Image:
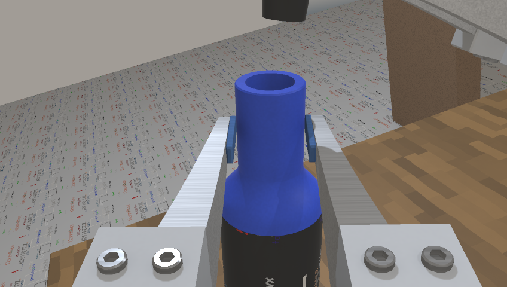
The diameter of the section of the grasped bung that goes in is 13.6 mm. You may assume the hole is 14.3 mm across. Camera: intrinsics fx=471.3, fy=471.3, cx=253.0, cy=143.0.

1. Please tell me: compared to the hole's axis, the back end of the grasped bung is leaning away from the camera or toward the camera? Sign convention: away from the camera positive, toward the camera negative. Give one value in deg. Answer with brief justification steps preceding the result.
If it were straight, the grasped bung would be seen about 77° from end-on
It's seen about 83° from end-on
Its back end leans 83 - 77 = 6° away from the camera, so its tip points toward the camera
Final answer: 6
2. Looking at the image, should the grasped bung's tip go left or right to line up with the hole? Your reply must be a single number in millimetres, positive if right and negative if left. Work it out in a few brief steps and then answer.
Tip at x=283, y=18, hole at x=270, y=81
Gap along the axis ≈ 17.9 mm
Pushed straight in, it lands at x=283, y=81
Its miss has a component of 13.3 px right
Scale that way ≈ 3.51 px/mm
Offset = 13.3 / 3.51 = 3.8 mm
Final answer: -3.8
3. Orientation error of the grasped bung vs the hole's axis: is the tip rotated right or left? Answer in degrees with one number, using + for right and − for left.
-5
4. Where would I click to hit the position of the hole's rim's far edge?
x=270, y=73
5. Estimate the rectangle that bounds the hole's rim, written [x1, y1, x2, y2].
[245, 73, 295, 90]
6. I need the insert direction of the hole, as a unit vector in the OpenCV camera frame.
[0.02, 0.89, 0.46]
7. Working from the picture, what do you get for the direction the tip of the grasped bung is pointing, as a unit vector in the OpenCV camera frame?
[-0.07, 0.92, 0.38]
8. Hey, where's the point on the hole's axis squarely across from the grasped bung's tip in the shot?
x=269, y=18
